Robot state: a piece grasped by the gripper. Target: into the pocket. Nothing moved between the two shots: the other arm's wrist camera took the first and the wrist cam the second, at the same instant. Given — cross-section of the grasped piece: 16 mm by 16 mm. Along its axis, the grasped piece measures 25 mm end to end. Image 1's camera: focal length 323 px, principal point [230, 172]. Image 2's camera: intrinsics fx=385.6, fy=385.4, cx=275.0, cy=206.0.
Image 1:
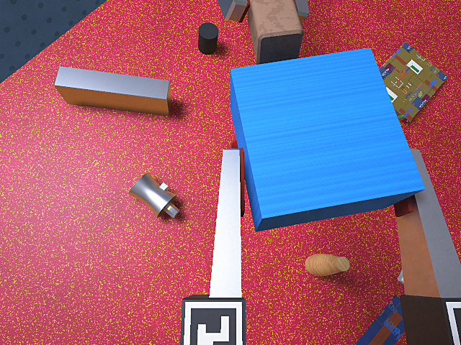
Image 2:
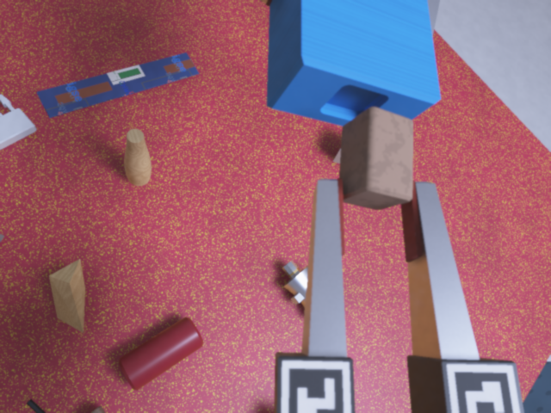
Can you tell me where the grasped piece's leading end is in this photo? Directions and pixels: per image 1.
[279, 50]
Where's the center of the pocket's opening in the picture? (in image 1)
[293, 77]
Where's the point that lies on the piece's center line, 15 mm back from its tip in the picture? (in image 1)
[272, 21]
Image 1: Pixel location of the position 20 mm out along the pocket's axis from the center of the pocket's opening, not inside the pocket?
[281, 34]
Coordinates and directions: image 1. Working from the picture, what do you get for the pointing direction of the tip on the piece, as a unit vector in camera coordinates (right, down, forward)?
[0.13, 0.90, -0.41]
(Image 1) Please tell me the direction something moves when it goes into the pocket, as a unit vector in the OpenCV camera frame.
[0.18, 0.93, -0.32]
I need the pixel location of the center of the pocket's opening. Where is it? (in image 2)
[353, 104]
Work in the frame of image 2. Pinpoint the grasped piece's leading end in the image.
[376, 122]
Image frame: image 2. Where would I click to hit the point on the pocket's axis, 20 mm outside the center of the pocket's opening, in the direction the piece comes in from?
[356, 162]
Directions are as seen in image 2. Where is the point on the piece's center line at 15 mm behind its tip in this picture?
[374, 169]
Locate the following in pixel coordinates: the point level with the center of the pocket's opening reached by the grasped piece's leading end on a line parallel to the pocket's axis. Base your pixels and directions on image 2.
[375, 99]
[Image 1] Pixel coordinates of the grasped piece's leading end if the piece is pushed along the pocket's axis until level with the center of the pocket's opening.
[284, 69]
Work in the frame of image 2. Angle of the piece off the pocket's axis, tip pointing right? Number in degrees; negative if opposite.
6
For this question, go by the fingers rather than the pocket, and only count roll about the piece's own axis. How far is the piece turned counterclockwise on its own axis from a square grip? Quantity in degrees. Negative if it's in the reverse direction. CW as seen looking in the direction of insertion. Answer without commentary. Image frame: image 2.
-22
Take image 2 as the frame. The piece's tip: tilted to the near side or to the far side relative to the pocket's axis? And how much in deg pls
near side, 3°
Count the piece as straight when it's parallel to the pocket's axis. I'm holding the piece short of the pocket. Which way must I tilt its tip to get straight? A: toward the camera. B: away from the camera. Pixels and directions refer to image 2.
B
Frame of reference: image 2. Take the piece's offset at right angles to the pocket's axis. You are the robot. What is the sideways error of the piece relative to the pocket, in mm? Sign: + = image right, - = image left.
+6.5 mm
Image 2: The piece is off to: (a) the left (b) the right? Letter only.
b
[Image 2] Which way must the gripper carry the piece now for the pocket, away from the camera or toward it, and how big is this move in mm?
Away from the camera, 1.7 mm.
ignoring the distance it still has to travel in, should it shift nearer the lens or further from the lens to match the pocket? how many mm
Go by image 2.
further from the lens, 1.7 mm
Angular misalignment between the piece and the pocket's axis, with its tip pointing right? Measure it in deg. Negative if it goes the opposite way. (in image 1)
-1
